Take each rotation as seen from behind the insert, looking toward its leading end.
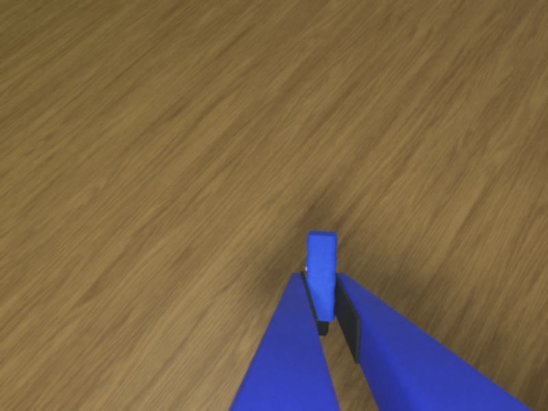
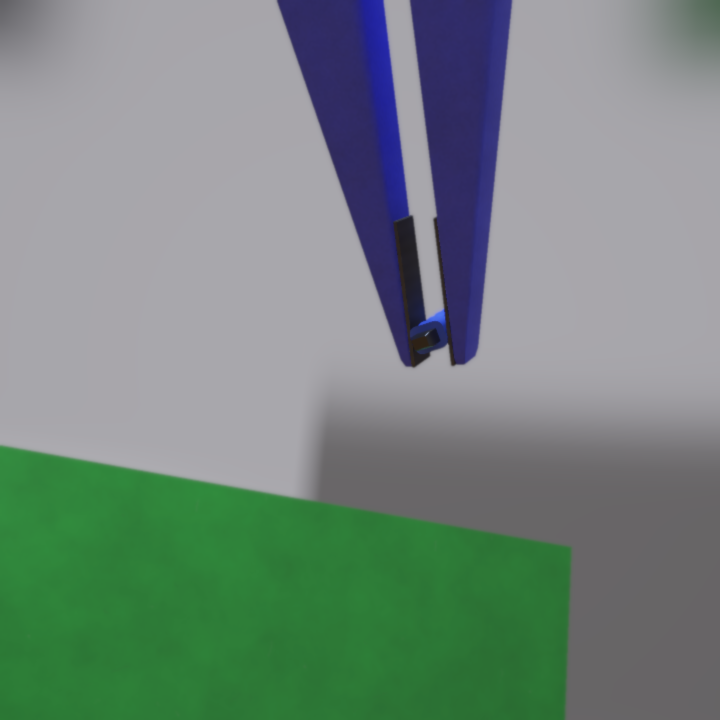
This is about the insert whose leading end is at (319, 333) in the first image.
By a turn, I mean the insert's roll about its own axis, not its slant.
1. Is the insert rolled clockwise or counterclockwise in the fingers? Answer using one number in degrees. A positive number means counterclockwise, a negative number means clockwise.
-14.0

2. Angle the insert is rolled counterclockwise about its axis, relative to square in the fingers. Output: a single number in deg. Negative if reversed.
-14.0
